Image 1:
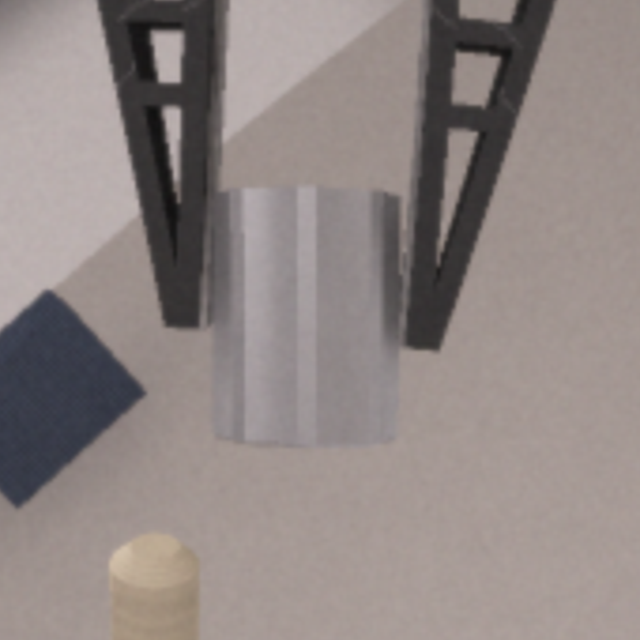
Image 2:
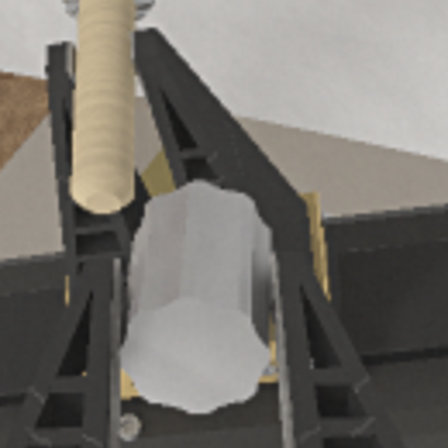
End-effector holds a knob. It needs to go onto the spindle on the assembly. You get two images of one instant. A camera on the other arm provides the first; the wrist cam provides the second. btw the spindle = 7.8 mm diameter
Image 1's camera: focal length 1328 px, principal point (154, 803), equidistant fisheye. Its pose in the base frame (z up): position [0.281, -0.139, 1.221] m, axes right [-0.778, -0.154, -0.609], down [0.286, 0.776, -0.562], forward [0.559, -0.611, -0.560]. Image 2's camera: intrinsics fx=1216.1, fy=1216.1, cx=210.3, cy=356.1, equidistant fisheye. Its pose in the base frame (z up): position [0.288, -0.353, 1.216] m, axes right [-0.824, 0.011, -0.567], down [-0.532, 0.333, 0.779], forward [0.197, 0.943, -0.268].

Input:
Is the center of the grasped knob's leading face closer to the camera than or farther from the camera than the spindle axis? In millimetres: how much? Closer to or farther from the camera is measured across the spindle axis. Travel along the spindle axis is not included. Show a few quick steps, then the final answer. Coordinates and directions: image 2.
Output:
Image 2: leading end at (202, 237), spindle at (102, 203)
Image 1: leading end at (305, 438), spindle at (154, 546)
Let g be the gap along the axis, d the offset away from image 2's camera, and s the offset to the right in image 2
s ≈ 11.6 mm
In image 2 it looks 3.6 mm out along the axis: 0.81 g + 0.58 d - 0.03 s = 3.6
In image 1 it looks 9.2 mm out along the axis: 0.85 g - 0.51 d - 0.11 s = 9.2
Solving: g = 8.9 mm, d = -5.7 mm
Final answer: 5.7 mm closer

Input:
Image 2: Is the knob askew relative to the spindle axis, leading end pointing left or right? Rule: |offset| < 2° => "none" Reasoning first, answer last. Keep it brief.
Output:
Leading end at (202, 237)
20 mm back along its center line: (193, 354)
If it were straight, that would be at (208, 397)
The difference has a component of 16.8 px left
At about 9.82 px/mm, that's 16.8 / 9.82 = 1.7 mm
Its tail end leans asin(1.7 / 20) = 5° that way, so its leading end points right
Final answer: right

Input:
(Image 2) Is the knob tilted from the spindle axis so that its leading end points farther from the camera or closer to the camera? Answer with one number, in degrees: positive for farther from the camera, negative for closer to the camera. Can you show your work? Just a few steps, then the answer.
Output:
If it were straight, the knob would be seen about 56° from end-on
It's seen about 36° from end-on
Its tail end leans 56 - 36 = 20° closer to the camera, so its leading end points farther from the camera
Final answer: 20

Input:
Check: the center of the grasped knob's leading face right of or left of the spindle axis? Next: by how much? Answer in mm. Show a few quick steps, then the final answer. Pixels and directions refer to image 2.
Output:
Leading end at (202, 237), spindle at (102, 203)
Gap along the axis ≈ 8.8 mm
Pushed straight on, it lands at (200, 174)
Its miss has a component of 98.1 px right
Scale that way ≈ 8.48 px/mm
Offset = 98.1 / 8.48 = 11.6 mm
Final answer: 11.6 mm right

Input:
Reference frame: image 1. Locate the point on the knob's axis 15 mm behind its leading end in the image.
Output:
(306, 259)

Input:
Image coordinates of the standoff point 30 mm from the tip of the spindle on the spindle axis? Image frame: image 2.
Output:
(100, 431)

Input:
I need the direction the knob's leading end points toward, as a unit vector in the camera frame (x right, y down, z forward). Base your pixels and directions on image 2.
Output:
[0.04, -0.66, 0.75]

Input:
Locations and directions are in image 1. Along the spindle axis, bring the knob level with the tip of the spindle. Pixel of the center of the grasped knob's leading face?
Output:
(298, 528)
